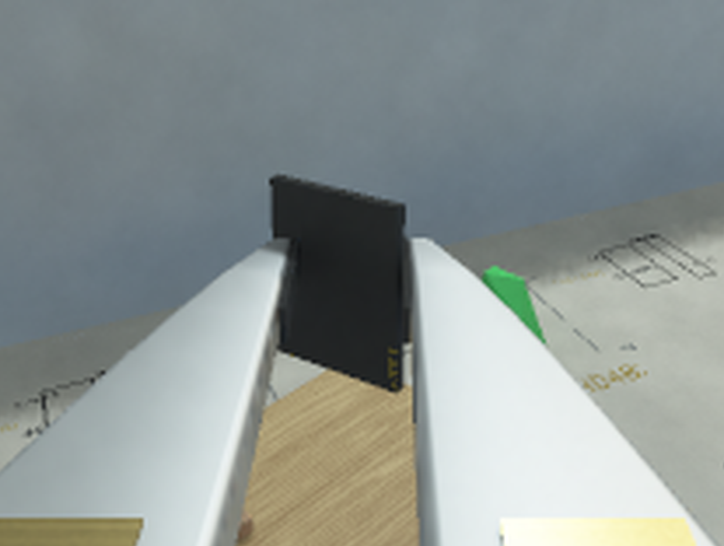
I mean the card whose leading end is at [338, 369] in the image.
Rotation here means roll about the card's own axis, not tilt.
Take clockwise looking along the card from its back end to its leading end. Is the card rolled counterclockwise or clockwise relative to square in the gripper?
Clockwise
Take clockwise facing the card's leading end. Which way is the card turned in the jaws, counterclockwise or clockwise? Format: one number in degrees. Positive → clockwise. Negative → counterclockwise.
-31
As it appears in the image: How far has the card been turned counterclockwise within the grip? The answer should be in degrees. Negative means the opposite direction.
-31
